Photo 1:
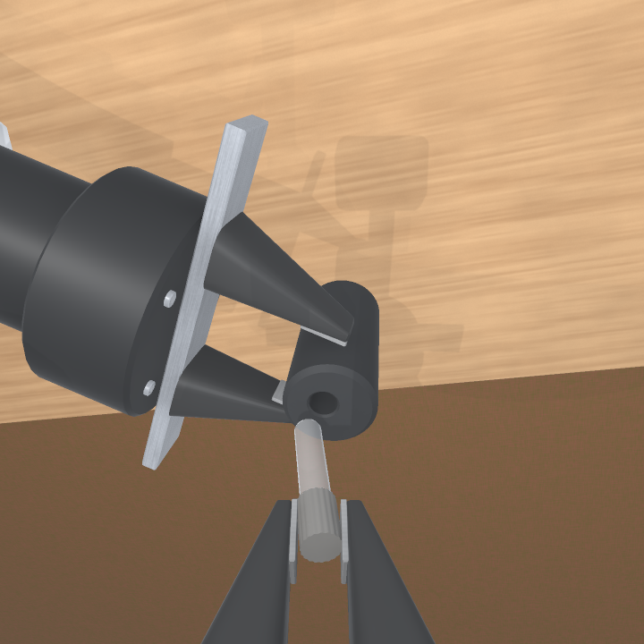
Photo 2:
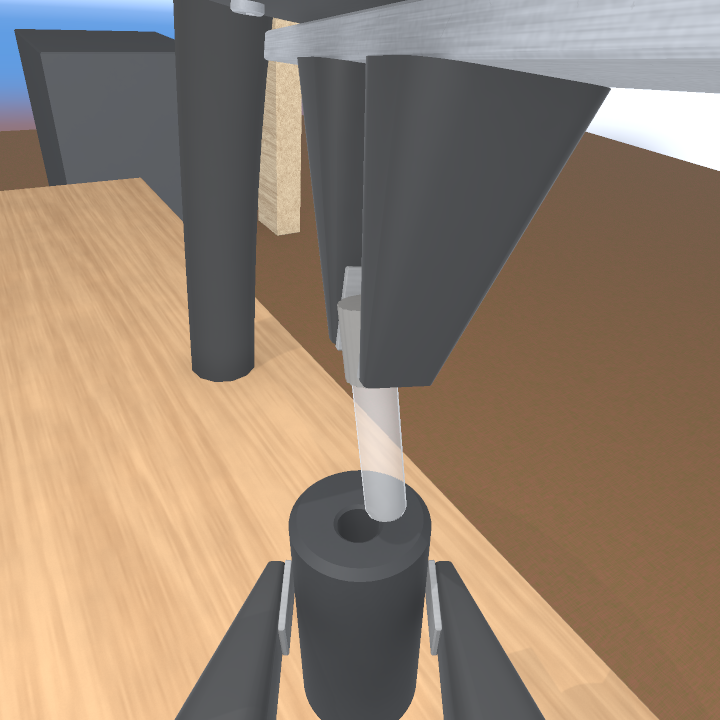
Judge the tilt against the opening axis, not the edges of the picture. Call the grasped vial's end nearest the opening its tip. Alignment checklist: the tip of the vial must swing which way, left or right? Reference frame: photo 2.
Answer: left
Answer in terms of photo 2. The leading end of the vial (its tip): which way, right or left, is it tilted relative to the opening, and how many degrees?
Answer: Right, 6°
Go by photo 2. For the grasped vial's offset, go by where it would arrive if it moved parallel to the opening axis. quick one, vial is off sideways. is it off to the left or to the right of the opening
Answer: to the right
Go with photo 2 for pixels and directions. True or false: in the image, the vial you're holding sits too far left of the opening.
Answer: False
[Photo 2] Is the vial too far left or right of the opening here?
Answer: right
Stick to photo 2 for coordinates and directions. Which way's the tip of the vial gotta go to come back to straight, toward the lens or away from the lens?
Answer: Away
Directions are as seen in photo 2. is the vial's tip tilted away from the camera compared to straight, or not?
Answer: no
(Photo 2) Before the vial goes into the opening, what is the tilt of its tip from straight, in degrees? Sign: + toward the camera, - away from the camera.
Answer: +10°
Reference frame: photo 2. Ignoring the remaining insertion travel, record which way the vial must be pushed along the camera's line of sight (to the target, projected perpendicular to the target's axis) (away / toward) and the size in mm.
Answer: Away, 2 mm
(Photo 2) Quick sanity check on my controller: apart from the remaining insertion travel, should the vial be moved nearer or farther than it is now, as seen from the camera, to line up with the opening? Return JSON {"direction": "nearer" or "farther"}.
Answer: {"direction": "farther"}
